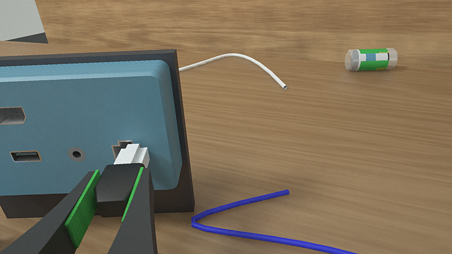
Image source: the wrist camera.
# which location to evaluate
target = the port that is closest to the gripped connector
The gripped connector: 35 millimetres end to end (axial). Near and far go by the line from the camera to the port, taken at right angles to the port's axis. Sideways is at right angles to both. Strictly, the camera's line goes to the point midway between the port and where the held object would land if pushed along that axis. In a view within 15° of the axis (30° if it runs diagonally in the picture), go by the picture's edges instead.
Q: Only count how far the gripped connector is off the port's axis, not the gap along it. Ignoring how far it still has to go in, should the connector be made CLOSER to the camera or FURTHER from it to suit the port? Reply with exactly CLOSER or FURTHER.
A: FURTHER
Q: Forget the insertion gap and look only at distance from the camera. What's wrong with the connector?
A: Too close to the camera.
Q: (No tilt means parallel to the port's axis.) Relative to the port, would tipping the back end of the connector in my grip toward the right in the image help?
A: No
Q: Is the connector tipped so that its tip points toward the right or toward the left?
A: Its tip points toward the left.
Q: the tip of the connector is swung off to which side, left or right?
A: left
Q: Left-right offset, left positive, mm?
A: -3.5 mm
